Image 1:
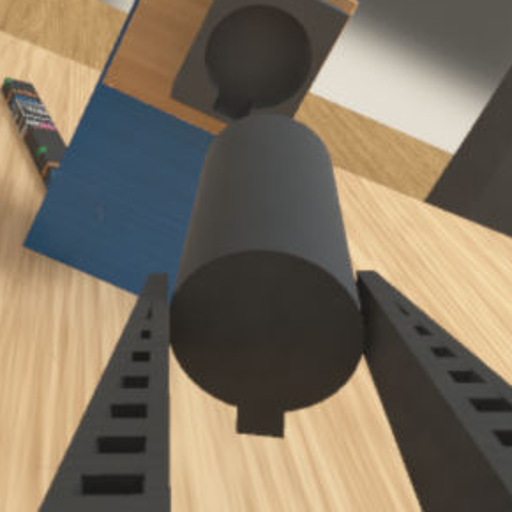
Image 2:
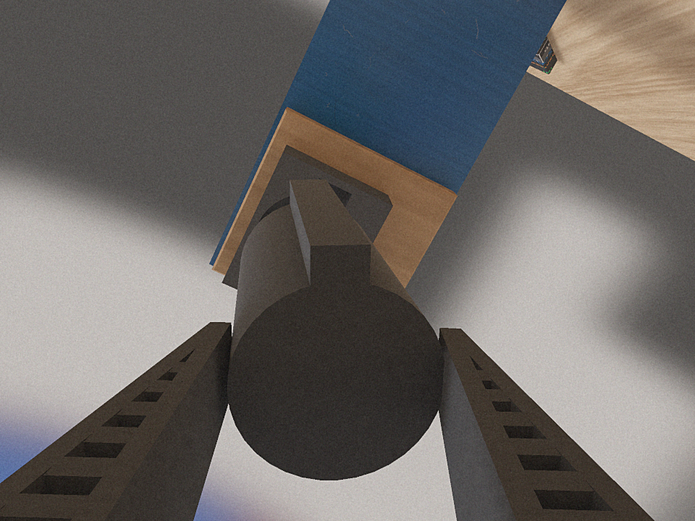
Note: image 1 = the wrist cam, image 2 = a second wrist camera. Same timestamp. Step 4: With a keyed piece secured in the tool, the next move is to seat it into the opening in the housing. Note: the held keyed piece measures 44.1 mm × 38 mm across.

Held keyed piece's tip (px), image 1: (267, 173)
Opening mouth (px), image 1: (258, 58)
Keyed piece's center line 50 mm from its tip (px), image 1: (265, 272)
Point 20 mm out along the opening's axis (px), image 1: (262, 70)
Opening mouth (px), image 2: (305, 245)
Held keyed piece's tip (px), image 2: (308, 267)
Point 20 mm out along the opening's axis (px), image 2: (304, 260)
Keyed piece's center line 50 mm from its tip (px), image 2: (326, 337)
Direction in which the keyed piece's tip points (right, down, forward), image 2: [-0.14, -0.28, 0.95]
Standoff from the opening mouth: 76.4 mm
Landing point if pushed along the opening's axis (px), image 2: (313, 205)
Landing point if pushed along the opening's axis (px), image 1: (248, 98)
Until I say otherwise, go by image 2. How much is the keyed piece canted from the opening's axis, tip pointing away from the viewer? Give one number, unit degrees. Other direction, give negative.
3
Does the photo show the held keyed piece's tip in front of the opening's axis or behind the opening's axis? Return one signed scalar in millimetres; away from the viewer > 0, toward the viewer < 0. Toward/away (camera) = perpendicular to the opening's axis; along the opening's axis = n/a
-17.1
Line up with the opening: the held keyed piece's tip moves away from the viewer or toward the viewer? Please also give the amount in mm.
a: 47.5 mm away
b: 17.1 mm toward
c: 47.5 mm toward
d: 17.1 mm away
d
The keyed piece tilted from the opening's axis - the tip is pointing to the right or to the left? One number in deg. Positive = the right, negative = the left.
-6
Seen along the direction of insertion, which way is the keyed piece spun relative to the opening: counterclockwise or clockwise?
It's spun counterclockwise.
